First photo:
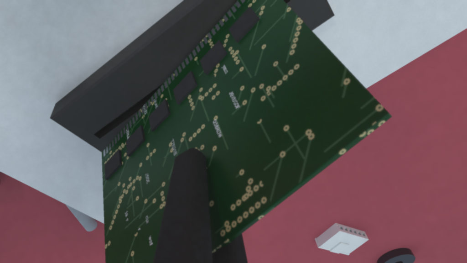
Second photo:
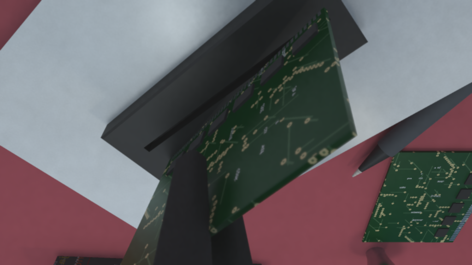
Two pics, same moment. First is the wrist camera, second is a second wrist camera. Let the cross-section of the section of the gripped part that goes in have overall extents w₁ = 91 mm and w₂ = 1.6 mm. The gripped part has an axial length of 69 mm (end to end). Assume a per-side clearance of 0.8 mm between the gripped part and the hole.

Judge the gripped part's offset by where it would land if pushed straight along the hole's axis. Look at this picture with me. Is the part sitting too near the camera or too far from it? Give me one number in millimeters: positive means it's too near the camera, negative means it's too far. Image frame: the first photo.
+1.1 mm
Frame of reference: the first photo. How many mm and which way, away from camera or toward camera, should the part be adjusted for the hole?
1.1 mm away from the camera.
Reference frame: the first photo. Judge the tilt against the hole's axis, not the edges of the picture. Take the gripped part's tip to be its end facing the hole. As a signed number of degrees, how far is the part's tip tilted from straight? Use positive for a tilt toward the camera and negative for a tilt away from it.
+3°
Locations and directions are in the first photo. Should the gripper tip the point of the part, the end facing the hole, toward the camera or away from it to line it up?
Away from it
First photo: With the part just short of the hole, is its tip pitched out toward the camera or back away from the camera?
Out toward the camera
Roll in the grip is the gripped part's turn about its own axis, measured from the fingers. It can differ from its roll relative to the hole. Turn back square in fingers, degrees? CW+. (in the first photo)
+11°
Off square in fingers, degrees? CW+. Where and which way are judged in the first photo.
-11°
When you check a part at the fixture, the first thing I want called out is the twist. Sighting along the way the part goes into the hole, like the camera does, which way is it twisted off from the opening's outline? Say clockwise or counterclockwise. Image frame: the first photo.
counterclockwise
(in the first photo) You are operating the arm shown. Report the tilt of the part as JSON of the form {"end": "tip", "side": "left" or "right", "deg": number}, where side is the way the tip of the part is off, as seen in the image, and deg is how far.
{"end": "tip", "side": "left", "deg": 8}
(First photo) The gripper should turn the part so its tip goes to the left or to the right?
So the tip goes to the right.
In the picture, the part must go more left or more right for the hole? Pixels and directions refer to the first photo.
More right
